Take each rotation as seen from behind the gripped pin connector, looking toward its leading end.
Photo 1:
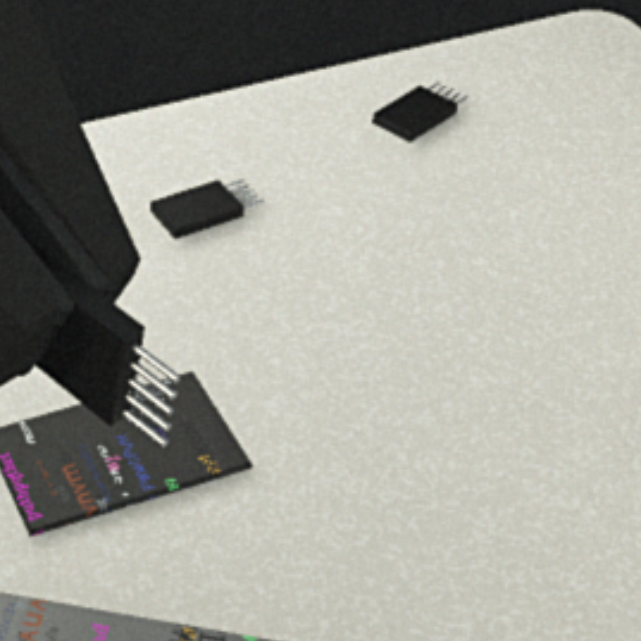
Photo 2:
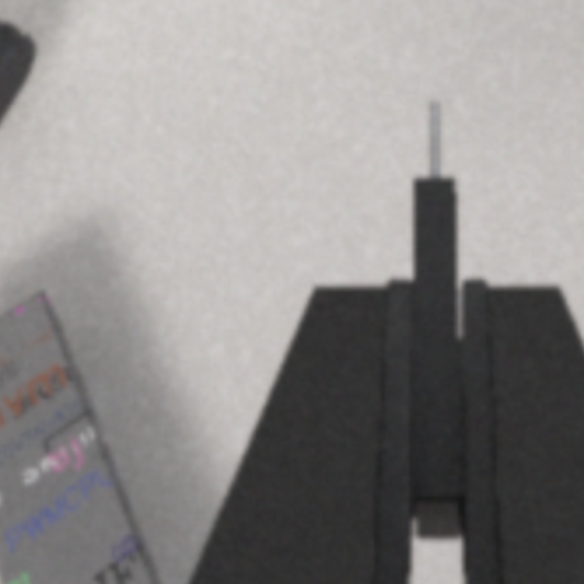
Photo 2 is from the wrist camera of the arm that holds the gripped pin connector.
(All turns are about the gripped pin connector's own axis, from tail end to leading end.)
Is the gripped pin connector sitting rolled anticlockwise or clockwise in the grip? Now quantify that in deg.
0.6° anticlockwise

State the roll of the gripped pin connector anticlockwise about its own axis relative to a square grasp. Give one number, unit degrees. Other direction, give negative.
0.6
